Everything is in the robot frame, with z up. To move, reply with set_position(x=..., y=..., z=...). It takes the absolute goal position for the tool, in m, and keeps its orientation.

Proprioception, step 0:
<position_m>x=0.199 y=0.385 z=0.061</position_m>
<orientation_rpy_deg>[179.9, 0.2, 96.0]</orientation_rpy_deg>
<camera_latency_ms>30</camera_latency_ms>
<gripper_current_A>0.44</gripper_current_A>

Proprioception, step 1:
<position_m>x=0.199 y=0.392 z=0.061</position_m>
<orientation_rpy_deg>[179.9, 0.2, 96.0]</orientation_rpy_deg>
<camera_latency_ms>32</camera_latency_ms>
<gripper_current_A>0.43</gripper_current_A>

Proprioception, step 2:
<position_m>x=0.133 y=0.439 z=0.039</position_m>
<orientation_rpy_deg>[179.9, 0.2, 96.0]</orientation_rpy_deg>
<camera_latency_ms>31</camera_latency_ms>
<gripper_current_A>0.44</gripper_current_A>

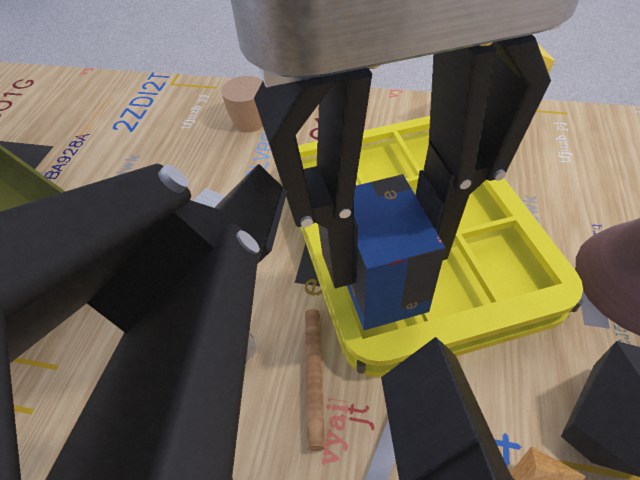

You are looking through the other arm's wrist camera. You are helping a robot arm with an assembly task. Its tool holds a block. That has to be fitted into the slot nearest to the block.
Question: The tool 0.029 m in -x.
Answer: set_position(x=0.104, y=0.439, z=0.039)

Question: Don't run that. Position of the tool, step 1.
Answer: x=0.199 y=0.392 z=0.061

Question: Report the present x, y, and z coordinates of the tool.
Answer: x=0.133 y=0.439 z=0.039
